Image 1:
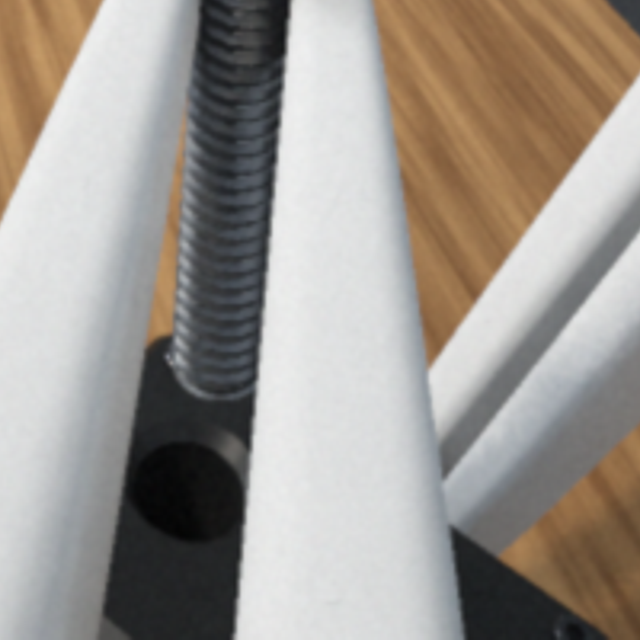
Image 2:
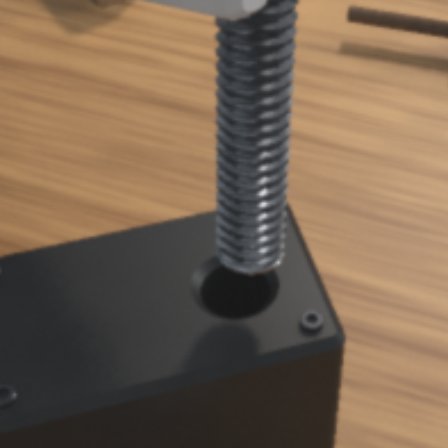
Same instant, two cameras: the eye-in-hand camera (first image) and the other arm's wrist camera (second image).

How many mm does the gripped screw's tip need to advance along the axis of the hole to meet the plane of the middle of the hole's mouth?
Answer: 12.1 mm

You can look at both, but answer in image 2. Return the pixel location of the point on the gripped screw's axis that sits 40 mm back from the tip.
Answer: x=256, y=34

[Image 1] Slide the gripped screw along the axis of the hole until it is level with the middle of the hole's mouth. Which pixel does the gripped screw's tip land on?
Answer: x=197, y=446

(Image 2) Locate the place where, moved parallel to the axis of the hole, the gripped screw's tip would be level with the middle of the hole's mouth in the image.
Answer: x=251, y=298

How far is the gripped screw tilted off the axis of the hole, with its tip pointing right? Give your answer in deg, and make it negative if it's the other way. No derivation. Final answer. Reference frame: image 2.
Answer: -3

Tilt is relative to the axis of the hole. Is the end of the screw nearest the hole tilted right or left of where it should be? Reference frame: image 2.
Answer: left

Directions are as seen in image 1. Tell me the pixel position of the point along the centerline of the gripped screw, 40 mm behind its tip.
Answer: x=242, y=77

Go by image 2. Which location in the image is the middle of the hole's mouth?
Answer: x=235, y=284

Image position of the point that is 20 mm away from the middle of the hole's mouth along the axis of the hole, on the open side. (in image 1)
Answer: x=234, y=332

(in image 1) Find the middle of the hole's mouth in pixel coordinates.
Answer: x=192, y=478

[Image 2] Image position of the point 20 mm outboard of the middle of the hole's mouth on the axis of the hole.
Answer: x=230, y=209

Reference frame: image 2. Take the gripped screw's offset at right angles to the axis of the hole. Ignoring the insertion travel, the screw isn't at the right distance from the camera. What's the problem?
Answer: It's too close to the camera.

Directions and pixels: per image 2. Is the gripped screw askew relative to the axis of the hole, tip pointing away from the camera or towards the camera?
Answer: towards

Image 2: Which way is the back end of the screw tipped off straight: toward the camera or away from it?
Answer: The back end is tipped away from the camera.

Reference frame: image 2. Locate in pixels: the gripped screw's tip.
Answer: x=250, y=254

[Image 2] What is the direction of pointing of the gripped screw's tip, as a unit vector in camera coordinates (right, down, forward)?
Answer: [-0.04, 0.78, 0.62]

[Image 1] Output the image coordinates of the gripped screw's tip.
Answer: x=221, y=361

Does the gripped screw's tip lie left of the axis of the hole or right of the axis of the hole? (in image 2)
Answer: right

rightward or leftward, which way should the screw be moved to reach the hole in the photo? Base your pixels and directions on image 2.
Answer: leftward

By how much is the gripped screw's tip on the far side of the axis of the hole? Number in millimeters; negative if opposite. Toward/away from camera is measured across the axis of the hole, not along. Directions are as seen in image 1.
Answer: 4.4
